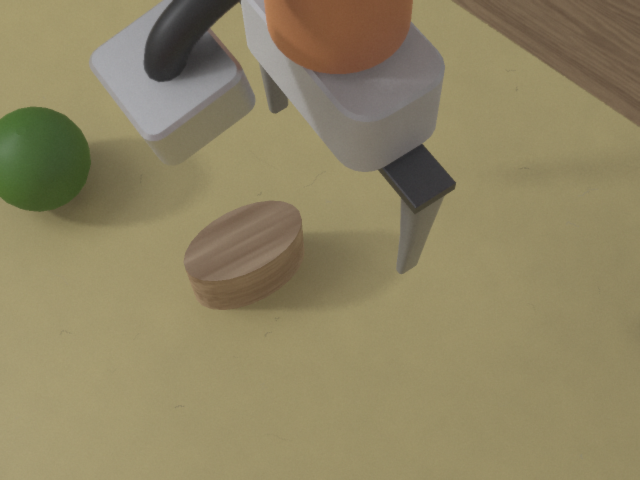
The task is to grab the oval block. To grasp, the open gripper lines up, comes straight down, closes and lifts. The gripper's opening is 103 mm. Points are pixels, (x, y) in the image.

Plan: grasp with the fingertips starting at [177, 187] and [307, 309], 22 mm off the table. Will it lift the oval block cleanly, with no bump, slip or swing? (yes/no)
yes
